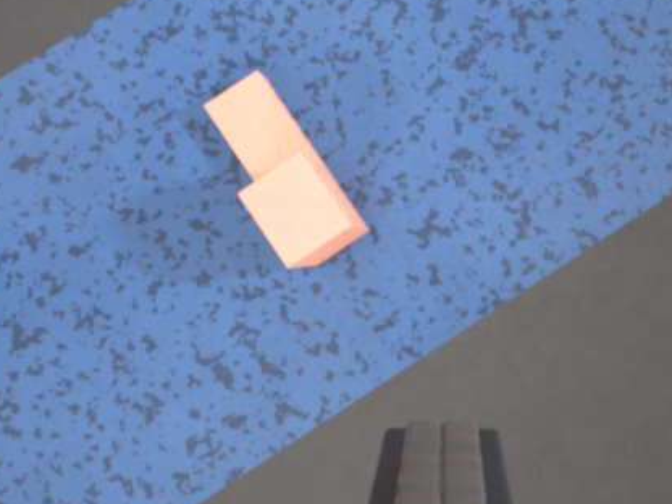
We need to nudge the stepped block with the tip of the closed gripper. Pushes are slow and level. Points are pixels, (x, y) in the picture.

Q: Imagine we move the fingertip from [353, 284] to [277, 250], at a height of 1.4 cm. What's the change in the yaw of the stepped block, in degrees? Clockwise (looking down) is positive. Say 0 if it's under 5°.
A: 33
